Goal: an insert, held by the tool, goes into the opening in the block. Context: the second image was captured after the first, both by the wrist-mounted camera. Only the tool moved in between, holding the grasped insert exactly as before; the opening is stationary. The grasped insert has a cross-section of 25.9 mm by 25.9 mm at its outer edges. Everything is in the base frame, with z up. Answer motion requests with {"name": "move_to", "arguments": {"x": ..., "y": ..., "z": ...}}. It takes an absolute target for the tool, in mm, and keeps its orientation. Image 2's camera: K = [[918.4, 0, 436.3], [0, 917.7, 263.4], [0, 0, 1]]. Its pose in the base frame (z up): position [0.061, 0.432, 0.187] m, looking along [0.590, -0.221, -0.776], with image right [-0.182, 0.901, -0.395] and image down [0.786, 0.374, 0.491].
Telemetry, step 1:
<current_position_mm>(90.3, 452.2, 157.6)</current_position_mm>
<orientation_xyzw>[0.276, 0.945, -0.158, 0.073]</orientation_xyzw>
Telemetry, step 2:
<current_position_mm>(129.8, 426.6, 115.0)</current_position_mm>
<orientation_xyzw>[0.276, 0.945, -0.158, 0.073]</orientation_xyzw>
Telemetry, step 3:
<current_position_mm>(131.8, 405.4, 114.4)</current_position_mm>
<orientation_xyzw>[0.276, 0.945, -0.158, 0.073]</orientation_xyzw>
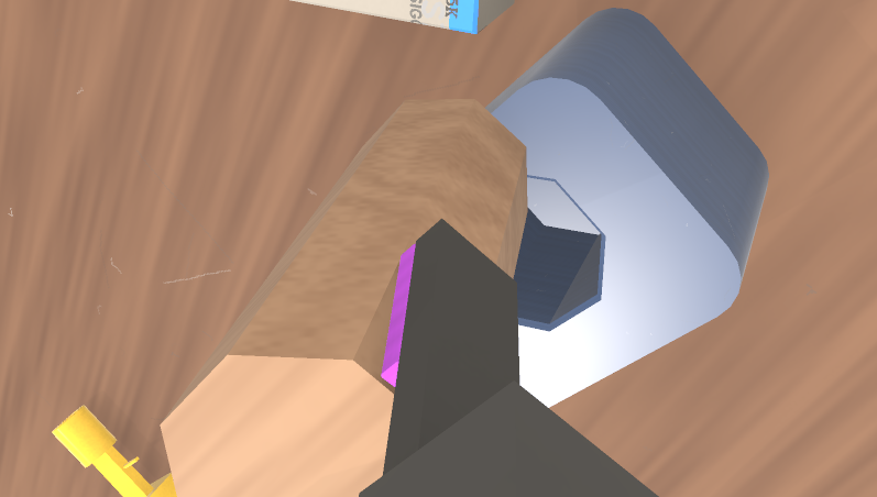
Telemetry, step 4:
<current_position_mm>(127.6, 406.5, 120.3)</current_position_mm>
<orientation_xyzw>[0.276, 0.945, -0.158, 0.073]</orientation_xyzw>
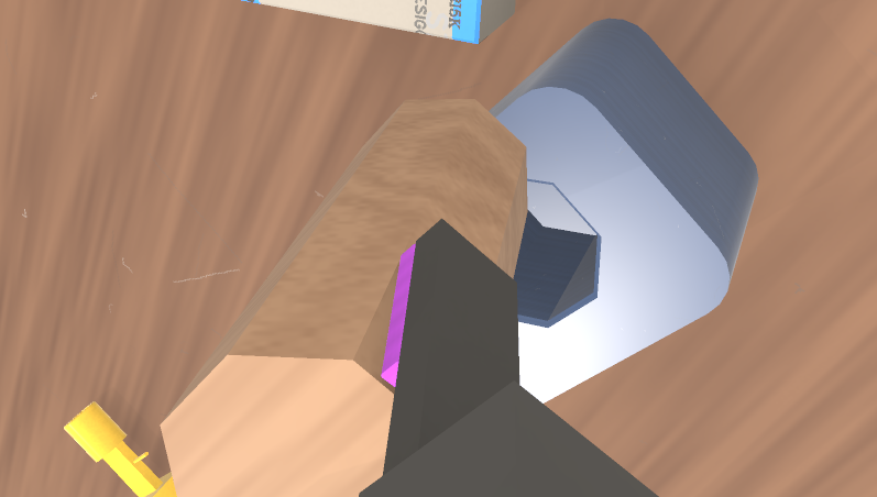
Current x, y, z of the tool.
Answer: (127.6, 406.5, 120.3)
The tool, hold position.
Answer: {"name": "move_to", "arguments": {"x": 127.6, "y": 406.5, "z": 120.3}}
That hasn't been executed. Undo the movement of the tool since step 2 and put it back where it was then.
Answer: {"name": "move_to", "arguments": {"x": 129.8, "y": 426.6, "z": 115.0}}
